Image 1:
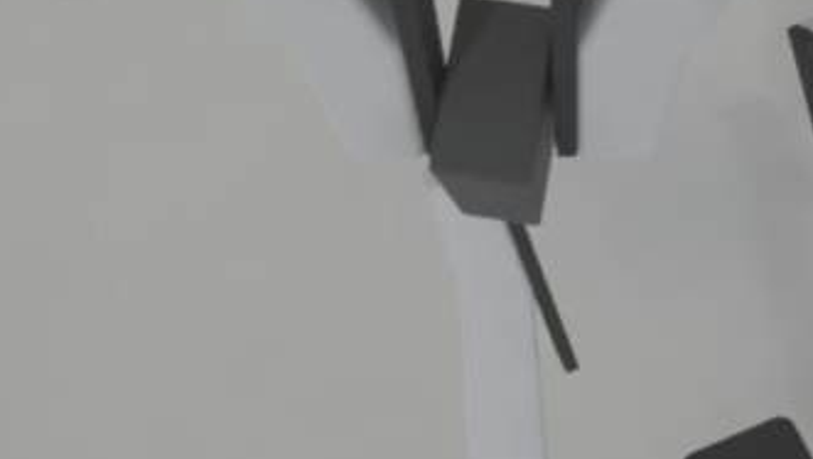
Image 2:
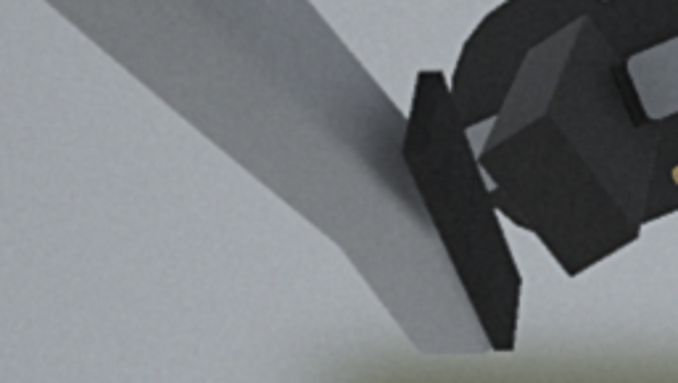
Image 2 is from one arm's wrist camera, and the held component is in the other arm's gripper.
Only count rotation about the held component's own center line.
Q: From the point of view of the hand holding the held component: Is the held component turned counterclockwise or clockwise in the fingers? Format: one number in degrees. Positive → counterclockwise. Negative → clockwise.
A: -9
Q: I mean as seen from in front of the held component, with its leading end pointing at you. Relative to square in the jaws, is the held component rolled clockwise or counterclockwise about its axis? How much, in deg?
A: 9 degrees counterclockwise
